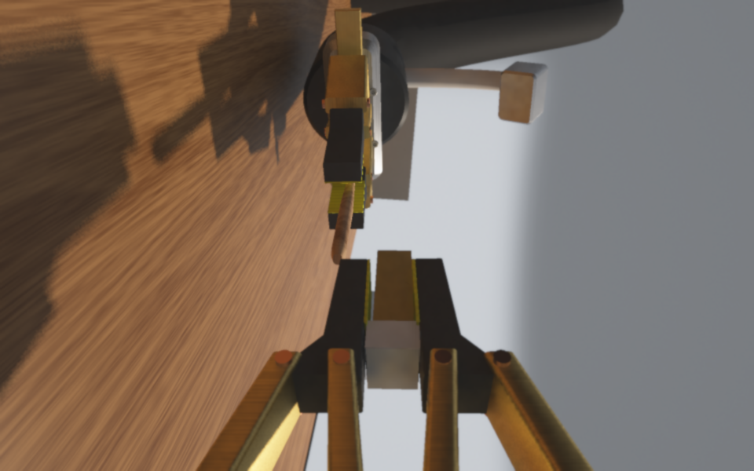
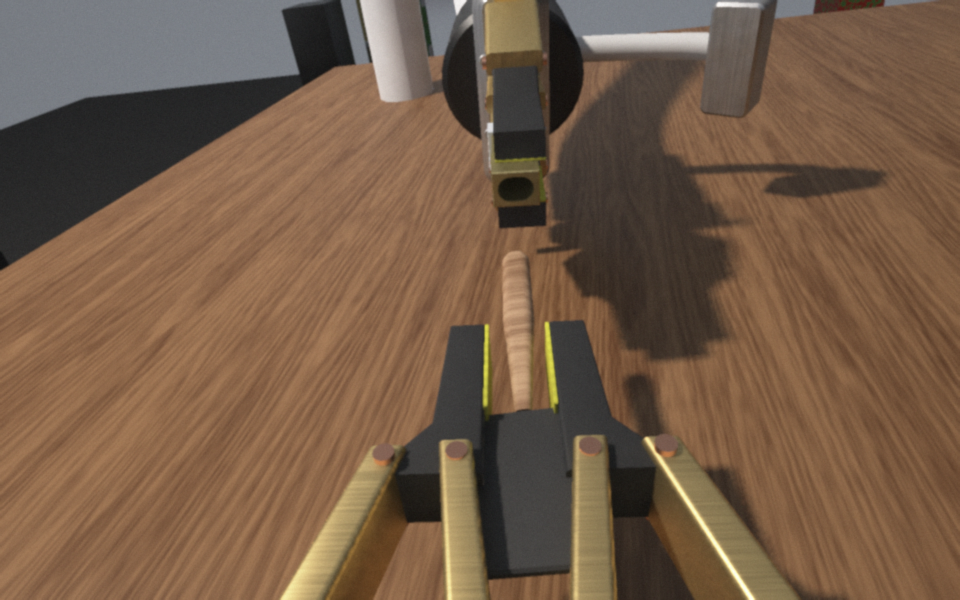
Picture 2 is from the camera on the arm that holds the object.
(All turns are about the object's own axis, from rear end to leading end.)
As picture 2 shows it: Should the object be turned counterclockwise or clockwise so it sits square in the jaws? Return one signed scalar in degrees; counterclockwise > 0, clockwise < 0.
-6
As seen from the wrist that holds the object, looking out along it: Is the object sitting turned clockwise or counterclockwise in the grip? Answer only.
Counterclockwise
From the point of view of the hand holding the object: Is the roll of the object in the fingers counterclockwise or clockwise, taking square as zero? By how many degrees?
Counterclockwise, 6°
